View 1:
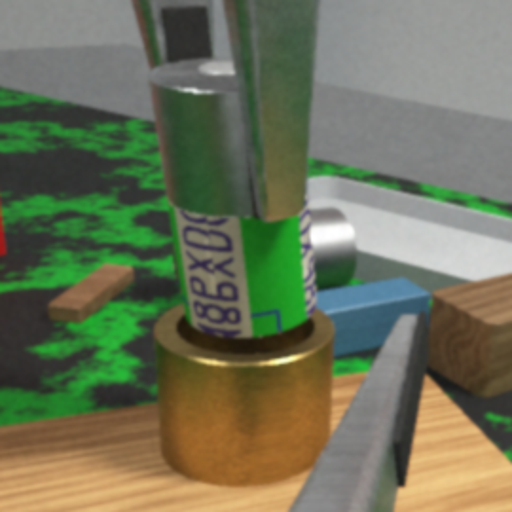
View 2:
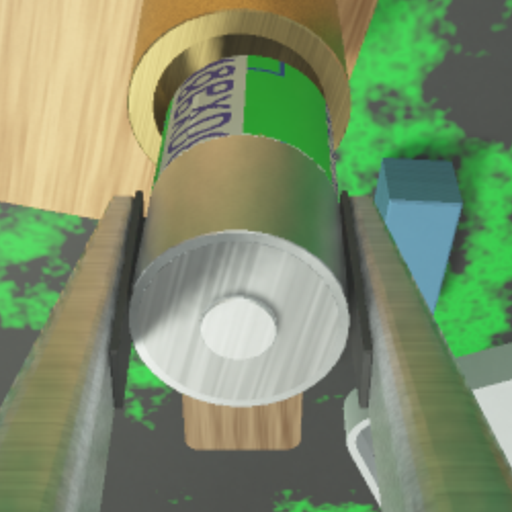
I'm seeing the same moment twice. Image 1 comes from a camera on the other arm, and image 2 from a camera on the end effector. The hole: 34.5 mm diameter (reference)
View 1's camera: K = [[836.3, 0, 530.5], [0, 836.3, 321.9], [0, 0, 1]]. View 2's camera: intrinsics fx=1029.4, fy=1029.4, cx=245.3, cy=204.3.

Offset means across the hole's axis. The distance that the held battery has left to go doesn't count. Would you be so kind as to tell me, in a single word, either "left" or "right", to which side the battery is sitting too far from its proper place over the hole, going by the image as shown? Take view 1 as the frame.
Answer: right
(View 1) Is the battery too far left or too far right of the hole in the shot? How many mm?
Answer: Right, 1.3 mm
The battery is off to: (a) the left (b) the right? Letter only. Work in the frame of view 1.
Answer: b
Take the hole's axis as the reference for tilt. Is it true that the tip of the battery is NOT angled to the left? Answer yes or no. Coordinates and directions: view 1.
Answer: yes
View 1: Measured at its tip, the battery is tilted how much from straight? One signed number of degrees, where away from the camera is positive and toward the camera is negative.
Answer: +5°
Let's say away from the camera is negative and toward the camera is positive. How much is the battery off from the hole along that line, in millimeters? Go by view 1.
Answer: -2.8 mm
